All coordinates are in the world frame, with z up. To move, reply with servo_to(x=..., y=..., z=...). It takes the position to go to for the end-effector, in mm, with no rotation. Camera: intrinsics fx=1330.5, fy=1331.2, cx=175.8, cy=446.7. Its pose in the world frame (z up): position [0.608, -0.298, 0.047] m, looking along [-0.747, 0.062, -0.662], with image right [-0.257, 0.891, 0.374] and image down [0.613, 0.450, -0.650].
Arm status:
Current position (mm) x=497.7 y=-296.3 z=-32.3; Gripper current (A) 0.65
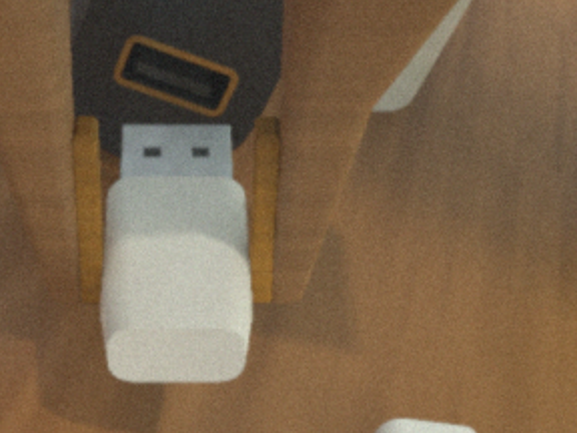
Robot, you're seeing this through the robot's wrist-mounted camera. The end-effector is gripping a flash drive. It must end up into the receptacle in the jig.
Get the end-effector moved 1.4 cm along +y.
servo_to(x=497.7, y=-282.3, z=-32.3)

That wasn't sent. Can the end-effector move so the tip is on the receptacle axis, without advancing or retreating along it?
servo_to(x=497.7, y=-296.3, z=-32.3)
